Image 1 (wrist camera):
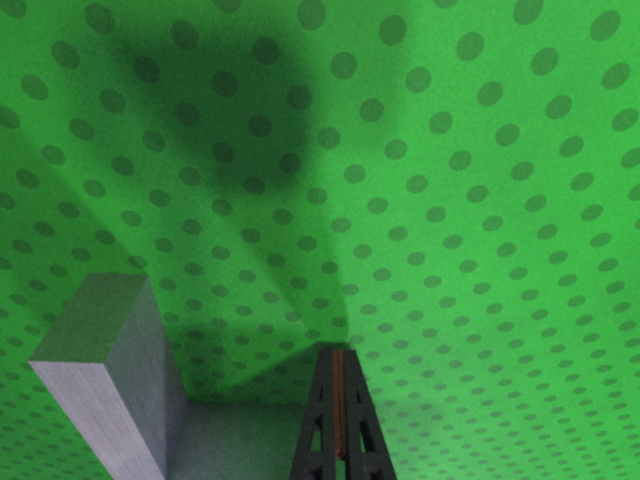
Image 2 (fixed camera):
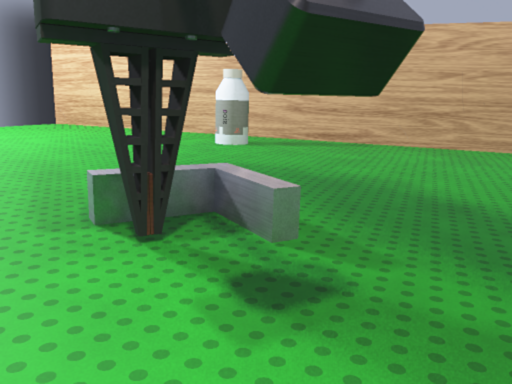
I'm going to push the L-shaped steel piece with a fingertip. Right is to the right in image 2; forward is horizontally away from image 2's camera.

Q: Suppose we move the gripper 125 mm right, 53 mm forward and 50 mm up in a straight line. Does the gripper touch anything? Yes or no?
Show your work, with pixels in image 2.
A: Path of the gripper's tip: (148, 233) to (377, 132)
Height above the table: 4 mm to 55 mm
After 52 mm, a finger hits the L-shaped steel piece at (255, 181).
Answer: Yes
